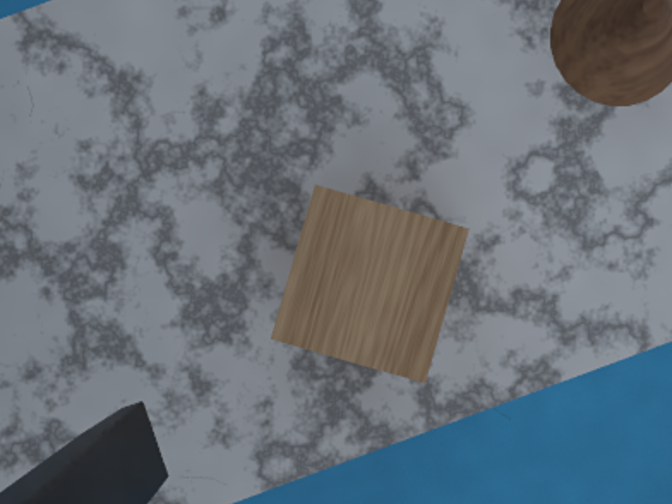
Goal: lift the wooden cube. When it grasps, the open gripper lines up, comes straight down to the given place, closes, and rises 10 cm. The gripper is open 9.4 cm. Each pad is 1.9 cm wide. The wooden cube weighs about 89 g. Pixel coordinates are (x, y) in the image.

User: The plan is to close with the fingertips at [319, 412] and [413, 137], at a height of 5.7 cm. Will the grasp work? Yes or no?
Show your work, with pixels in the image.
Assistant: Way in: clear.
Between the pads: nothing. They close 0.4 cm short of it.
Answer: No
